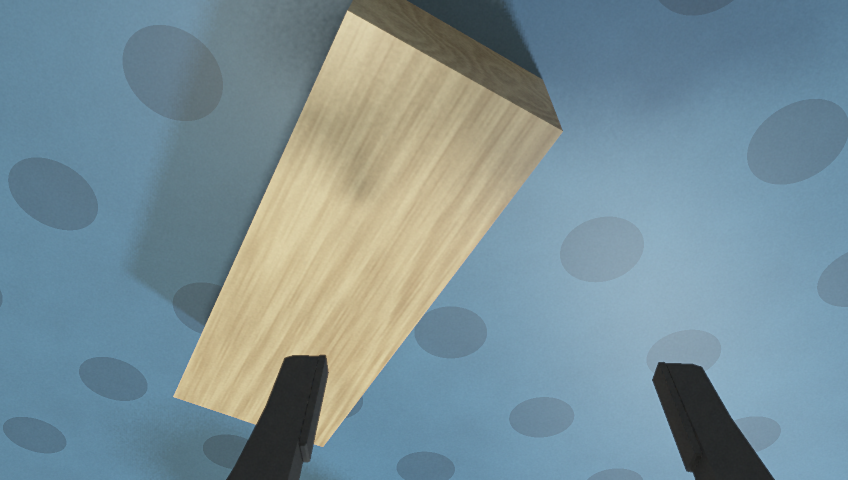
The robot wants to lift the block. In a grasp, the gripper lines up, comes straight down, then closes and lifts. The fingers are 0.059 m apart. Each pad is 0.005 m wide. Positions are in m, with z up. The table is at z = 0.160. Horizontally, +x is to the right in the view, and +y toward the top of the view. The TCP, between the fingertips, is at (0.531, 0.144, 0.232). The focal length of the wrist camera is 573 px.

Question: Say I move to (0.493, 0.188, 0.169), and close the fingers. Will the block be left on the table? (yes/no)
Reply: yes
